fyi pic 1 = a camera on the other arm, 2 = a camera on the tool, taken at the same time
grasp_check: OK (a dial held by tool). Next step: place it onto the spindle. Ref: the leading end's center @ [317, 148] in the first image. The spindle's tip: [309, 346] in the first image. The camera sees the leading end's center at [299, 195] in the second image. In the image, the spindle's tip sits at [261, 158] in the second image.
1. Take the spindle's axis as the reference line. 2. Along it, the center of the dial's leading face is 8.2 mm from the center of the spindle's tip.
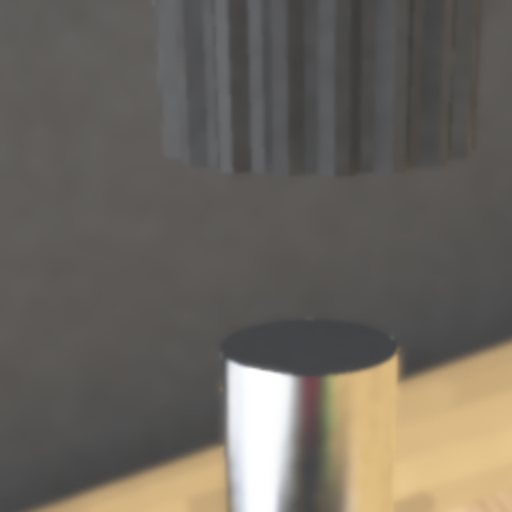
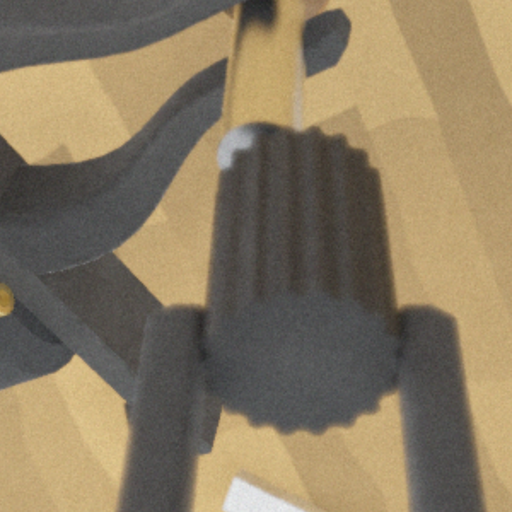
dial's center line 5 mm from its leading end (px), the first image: [317, 32]
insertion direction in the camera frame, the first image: [0.00, 0.89, 0.45]
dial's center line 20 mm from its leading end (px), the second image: [302, 362]
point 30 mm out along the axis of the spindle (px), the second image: [247, 401]
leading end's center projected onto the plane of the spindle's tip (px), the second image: [299, 142]
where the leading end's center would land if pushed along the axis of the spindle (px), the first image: [317, 319]
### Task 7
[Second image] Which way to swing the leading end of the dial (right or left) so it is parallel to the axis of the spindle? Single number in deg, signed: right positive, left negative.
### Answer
1
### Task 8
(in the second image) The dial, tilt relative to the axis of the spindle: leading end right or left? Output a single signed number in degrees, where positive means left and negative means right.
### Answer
1
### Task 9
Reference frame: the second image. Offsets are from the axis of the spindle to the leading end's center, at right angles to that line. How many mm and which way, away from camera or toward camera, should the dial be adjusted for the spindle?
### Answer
1.9 mm away from the camera.
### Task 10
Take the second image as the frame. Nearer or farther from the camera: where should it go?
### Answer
farther
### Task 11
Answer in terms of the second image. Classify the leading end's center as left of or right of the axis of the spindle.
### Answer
right
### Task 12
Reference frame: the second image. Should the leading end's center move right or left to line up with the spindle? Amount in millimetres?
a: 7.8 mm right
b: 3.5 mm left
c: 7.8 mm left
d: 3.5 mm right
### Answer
b
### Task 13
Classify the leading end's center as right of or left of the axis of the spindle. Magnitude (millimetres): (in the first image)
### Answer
right, 0.4 mm
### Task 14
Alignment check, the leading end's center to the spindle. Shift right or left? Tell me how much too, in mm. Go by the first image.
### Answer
left, 0.4 mm
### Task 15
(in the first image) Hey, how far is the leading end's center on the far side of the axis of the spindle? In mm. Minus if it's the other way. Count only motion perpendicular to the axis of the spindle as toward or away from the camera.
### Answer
4.0
